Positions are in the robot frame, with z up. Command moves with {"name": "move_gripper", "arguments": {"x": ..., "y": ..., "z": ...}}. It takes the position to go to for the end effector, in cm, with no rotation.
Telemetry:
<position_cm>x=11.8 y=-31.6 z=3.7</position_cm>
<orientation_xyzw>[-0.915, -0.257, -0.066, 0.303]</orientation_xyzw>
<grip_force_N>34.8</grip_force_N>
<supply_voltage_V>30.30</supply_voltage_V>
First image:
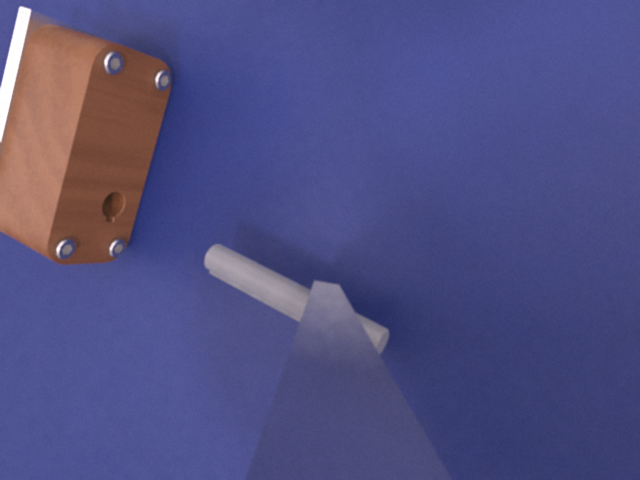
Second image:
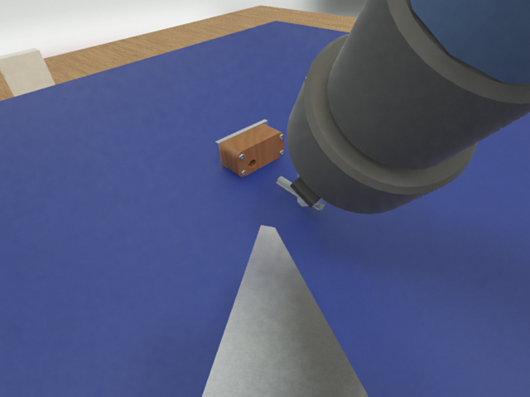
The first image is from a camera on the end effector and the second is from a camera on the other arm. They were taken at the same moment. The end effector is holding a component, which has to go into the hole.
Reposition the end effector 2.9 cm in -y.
{"name": "move_gripper", "arguments": {"x": 11.8, "y": -34.5, "z": 3.7}}
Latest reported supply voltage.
30.30 V
